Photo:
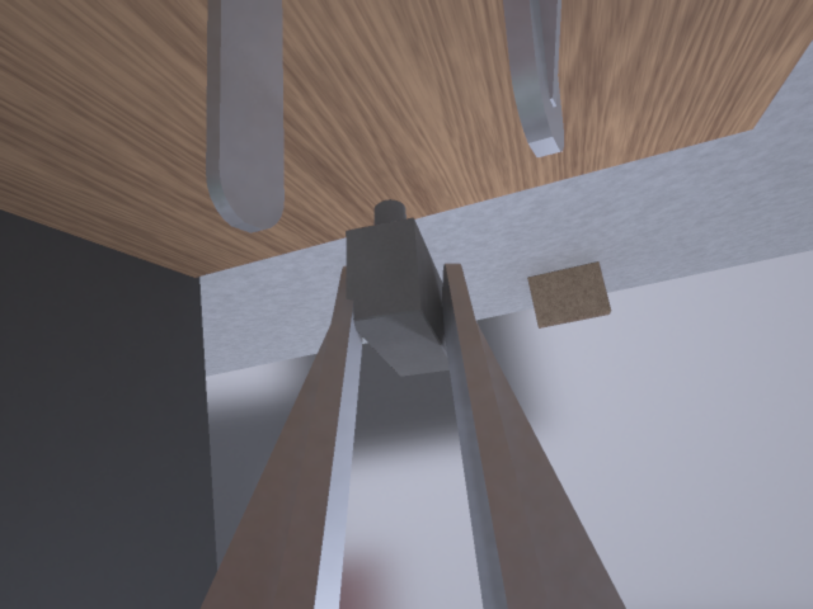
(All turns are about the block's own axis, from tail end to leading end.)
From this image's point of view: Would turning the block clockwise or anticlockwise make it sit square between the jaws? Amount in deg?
clockwise, 14°
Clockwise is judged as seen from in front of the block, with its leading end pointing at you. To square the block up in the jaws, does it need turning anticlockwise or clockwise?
anticlockwise
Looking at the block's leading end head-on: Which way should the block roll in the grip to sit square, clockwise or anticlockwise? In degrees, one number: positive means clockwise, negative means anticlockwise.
-14
